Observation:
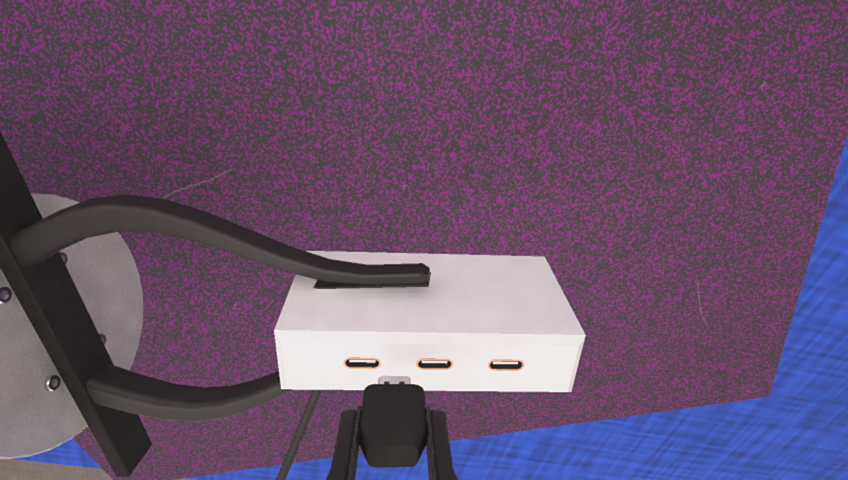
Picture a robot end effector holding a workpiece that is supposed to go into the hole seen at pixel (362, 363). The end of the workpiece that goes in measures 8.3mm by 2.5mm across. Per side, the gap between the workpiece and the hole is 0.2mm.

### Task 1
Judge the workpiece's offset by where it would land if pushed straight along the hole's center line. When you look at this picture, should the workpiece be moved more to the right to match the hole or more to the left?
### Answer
left
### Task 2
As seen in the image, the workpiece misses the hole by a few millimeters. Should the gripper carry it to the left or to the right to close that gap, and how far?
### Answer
To the left, 8 mm
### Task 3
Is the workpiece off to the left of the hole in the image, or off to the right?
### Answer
It's off to the right.
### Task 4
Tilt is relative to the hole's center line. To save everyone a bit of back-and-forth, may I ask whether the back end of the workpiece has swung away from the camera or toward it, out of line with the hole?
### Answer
Toward
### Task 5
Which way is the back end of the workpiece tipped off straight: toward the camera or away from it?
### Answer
The back end is tipped toward the camera.
